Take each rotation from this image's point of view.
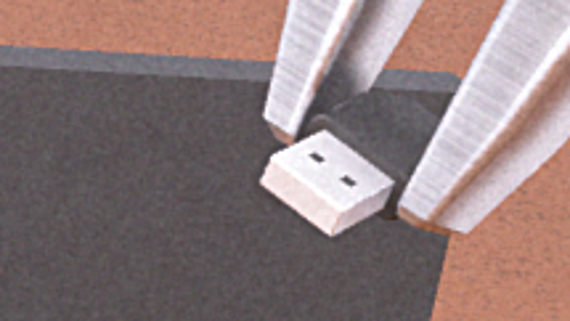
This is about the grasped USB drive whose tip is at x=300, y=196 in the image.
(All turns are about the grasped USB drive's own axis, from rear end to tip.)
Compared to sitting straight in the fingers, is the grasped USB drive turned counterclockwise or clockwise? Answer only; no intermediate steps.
clockwise
